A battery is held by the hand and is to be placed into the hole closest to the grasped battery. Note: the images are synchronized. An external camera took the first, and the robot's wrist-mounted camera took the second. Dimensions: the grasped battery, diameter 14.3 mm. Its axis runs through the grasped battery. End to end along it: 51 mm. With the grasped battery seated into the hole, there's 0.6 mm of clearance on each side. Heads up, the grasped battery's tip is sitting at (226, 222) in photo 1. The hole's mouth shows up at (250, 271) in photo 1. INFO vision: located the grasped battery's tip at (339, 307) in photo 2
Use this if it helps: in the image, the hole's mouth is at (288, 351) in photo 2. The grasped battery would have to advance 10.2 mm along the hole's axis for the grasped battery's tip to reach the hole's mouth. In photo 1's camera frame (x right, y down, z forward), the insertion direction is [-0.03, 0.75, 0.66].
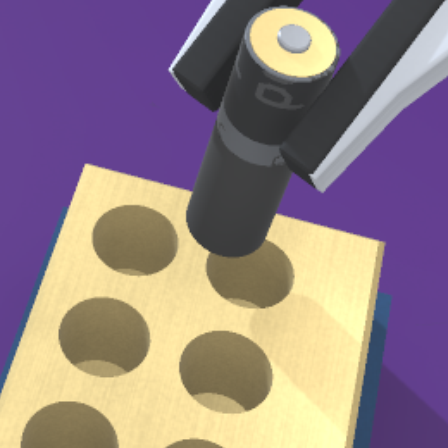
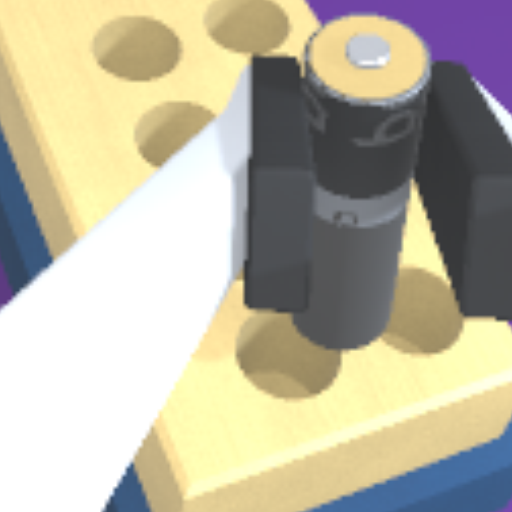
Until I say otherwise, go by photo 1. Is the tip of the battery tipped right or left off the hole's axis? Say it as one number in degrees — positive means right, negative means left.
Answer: -5
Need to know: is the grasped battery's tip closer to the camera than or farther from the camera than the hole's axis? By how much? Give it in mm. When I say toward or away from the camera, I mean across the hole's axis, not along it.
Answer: Farther, 1 mm
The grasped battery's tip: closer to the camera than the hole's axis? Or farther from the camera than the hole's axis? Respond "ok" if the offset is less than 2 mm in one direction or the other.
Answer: ok
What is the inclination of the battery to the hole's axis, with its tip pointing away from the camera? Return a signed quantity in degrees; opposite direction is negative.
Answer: +4
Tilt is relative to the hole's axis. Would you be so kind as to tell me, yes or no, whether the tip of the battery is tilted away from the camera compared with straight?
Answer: Yes
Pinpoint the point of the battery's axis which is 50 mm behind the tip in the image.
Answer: (293, 41)
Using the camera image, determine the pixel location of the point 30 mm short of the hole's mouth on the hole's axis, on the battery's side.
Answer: (274, 161)
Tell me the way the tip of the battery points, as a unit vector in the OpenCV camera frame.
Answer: [-0.10, 0.68, 0.73]
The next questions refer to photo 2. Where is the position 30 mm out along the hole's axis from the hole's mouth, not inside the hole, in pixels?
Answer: (323, 230)
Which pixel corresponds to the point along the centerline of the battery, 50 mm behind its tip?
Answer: (367, 55)
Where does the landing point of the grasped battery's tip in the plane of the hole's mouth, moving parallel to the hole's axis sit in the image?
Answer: (327, 345)
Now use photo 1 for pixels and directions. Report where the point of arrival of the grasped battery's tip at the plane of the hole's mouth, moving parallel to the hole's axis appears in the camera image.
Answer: (219, 257)
